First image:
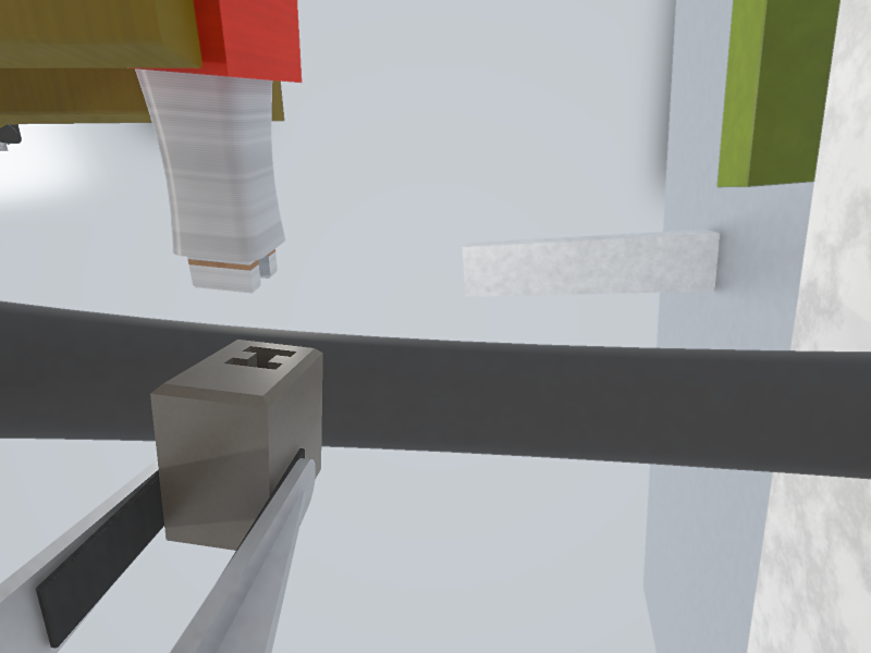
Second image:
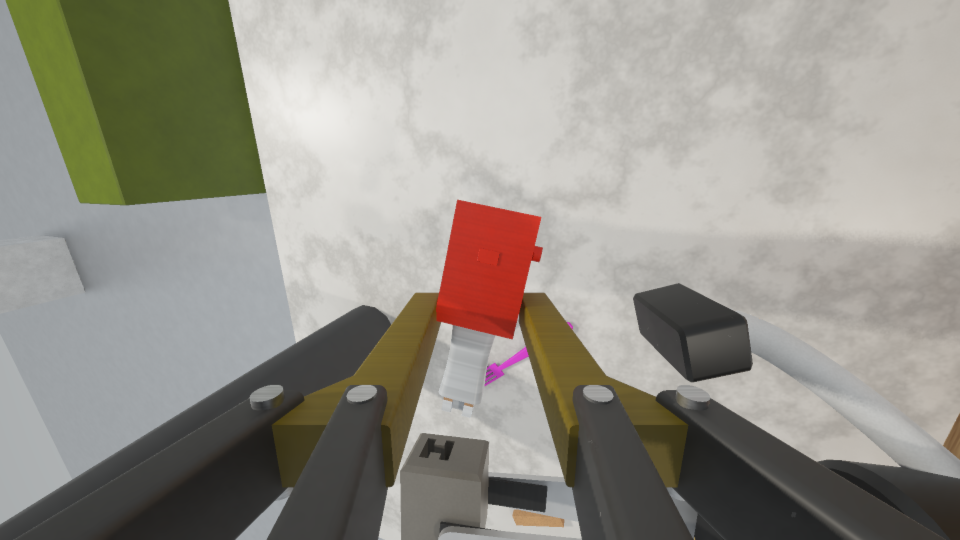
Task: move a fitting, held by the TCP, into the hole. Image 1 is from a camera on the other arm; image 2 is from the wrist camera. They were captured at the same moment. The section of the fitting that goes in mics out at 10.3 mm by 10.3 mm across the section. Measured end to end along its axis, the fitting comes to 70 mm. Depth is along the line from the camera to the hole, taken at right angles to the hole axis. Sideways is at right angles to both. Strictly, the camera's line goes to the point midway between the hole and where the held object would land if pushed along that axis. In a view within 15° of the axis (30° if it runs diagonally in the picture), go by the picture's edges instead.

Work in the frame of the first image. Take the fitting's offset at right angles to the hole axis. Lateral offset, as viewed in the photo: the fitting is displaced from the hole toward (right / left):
Left
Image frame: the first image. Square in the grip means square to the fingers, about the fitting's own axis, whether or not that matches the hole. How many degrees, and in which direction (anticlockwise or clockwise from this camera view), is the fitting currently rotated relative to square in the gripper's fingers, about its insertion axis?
7.5°, clockwise
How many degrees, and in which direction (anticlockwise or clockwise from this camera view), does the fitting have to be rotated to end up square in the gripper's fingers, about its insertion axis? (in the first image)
7.5°, anticlockwise
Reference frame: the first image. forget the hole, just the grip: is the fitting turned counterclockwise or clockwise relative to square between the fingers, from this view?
clockwise
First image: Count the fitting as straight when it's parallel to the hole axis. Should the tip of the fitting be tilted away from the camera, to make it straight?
No
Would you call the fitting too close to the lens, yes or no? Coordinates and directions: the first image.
Yes
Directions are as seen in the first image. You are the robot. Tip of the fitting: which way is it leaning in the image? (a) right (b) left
a
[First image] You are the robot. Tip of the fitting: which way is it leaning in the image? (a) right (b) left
a
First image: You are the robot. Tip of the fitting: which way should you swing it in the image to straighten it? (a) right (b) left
b
